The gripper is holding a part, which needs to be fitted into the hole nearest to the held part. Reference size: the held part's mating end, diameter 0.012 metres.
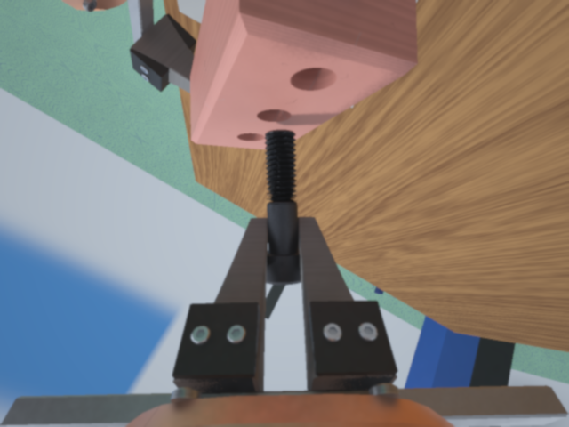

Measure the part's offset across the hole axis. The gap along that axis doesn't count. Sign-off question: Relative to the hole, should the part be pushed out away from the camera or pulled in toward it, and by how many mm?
In toward the camera, 5.1 mm
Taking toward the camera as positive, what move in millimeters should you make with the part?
5.1 mm
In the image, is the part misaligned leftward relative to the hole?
No
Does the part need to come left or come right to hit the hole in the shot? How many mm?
Left, 2.1 mm
